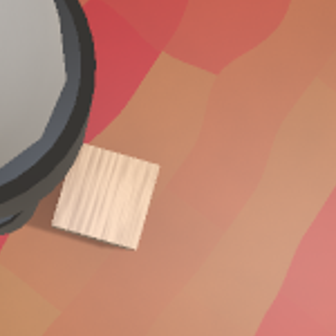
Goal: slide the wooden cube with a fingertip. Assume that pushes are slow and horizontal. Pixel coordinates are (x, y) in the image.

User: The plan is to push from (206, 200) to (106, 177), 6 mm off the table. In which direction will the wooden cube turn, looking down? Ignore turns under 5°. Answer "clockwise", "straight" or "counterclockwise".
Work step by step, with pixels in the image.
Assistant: In the image, it goes mostly left.
The center of mass is at (103, 198).
The push's line passes above the center of mass.
Pushing left, above the center of mass, turns it counterclockwise.
Answer: counterclockwise
